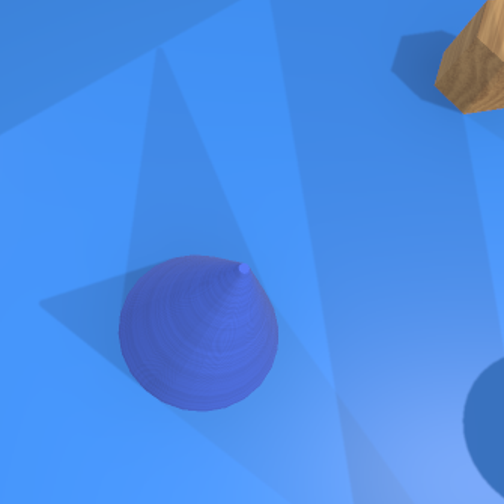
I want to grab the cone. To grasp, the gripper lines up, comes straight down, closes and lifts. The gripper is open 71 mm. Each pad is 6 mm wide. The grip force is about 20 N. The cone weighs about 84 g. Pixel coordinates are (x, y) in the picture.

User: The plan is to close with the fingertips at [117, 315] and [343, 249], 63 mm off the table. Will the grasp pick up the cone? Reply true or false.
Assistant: true
